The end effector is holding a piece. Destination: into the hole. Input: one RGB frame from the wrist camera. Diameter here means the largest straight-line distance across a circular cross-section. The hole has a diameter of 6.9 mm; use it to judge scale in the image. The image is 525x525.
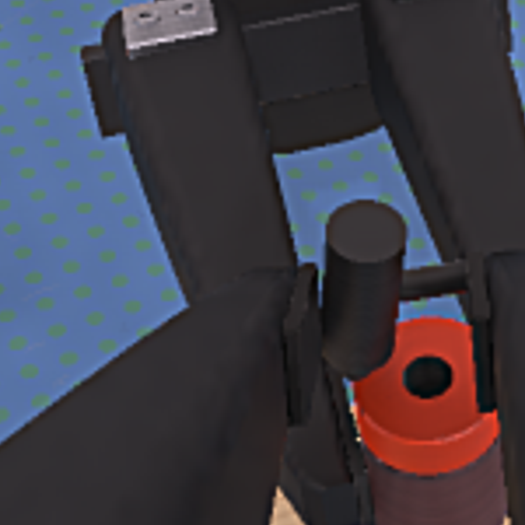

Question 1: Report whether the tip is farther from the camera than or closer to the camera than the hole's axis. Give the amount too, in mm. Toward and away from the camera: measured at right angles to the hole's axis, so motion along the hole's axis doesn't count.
2.4 mm farther
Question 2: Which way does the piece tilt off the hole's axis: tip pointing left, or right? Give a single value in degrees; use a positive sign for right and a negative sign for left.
-8
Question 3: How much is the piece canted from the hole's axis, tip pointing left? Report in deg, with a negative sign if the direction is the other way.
8
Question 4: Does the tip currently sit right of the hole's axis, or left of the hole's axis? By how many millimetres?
9.6 mm left
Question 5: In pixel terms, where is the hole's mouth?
(428, 376)
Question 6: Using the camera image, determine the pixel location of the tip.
(354, 370)
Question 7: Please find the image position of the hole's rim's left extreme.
(402, 380)
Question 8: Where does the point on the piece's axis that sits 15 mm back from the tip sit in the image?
(360, 300)
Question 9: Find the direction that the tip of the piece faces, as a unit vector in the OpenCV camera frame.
[-0.12, 0.75, 0.65]
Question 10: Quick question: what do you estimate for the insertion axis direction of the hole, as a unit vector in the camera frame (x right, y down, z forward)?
[0.02, 0.75, 0.66]
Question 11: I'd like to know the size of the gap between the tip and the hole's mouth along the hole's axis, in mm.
0.4
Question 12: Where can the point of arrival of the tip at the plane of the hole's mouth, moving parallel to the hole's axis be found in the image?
(355, 372)
